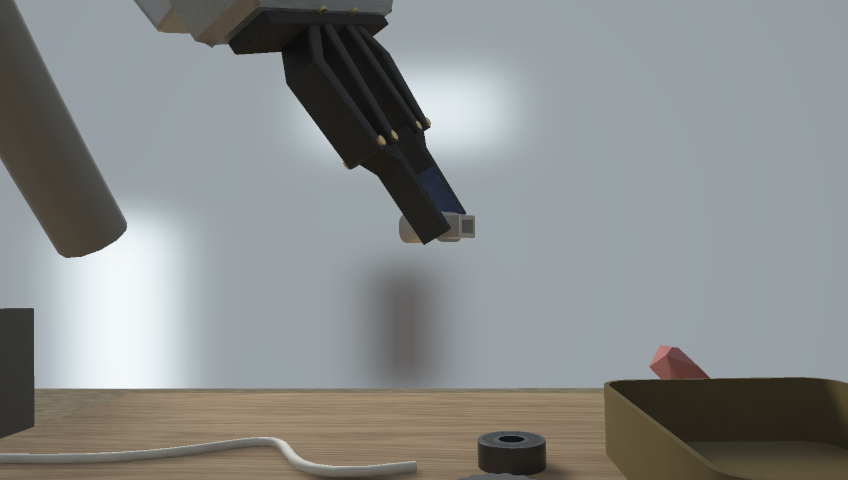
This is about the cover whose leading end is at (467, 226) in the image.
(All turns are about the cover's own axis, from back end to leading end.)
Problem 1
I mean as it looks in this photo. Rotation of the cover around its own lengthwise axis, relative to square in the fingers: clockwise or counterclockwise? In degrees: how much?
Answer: clockwise, 18.7 degrees

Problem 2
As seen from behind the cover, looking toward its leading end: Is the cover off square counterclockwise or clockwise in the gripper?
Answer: counterclockwise

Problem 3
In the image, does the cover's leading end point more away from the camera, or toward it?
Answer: toward

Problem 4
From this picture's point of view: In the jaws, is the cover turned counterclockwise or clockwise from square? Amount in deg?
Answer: clockwise, 18.7 degrees
